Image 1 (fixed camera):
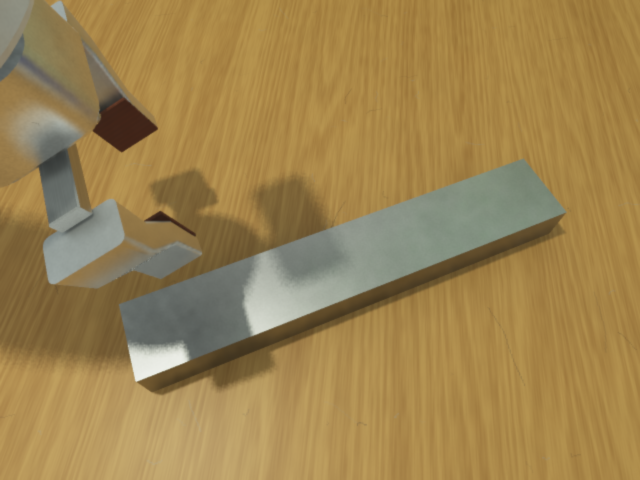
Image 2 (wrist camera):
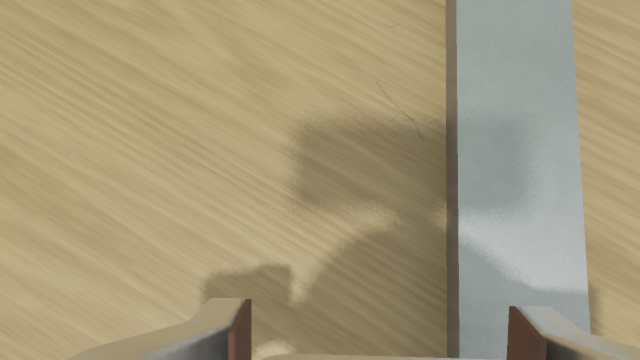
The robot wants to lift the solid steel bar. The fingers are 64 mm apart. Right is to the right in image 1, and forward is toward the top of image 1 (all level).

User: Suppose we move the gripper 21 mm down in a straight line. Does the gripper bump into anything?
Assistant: No
